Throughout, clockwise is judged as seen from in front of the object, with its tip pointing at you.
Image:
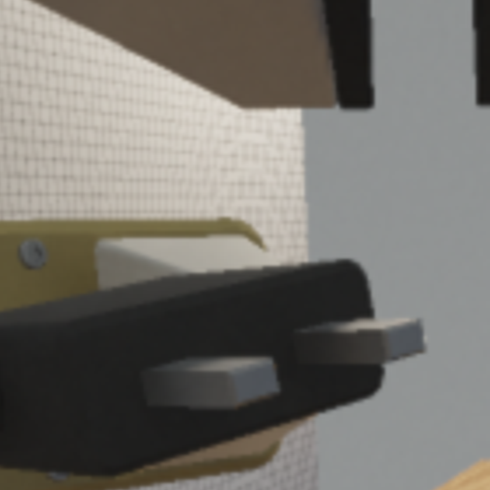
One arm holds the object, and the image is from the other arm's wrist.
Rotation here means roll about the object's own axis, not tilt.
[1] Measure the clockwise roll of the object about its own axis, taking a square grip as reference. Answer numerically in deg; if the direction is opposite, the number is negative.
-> -8.1
